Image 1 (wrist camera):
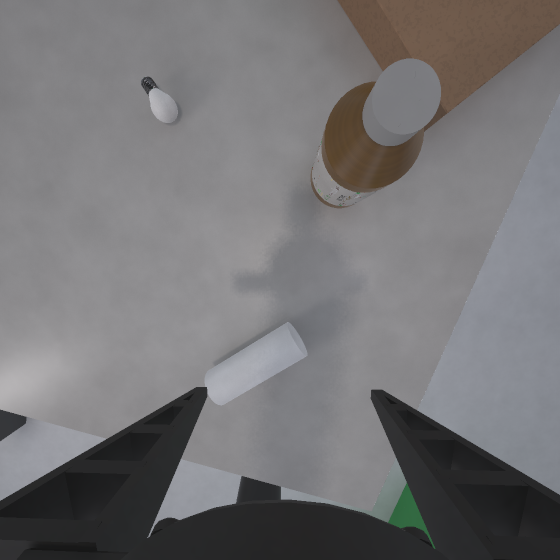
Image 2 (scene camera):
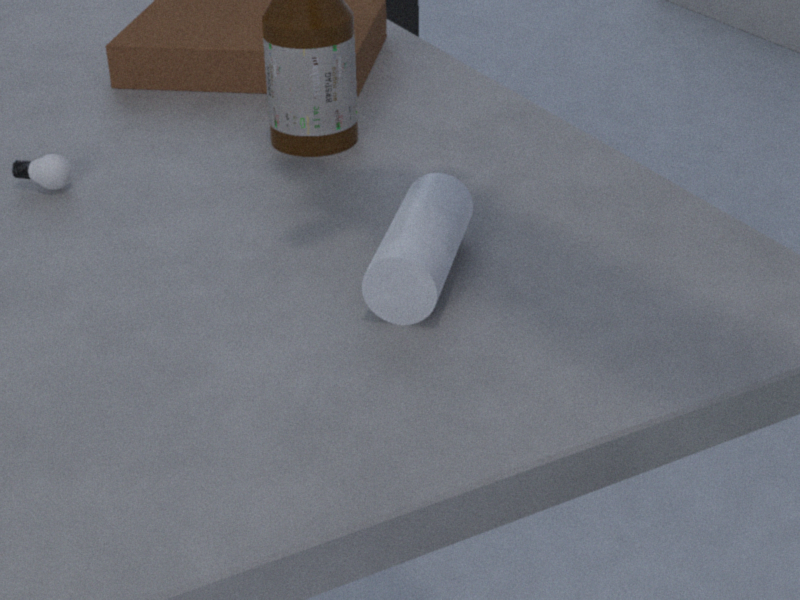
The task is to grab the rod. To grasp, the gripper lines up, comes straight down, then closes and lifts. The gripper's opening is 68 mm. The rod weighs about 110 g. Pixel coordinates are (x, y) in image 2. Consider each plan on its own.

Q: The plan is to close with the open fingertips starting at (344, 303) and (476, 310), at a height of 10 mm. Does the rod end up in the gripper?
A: Yes.

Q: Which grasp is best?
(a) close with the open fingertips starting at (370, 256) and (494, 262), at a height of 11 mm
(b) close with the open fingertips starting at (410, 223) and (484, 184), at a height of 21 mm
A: (a)

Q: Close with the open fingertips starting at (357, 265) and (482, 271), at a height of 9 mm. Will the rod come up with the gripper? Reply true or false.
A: true

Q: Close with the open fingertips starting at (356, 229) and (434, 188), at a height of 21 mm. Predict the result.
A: It slips out as the fingers close.

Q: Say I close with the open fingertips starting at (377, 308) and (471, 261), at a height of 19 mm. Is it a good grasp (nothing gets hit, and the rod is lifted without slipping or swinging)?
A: No

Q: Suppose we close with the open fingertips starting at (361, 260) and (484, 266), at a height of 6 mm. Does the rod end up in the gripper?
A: Yes.
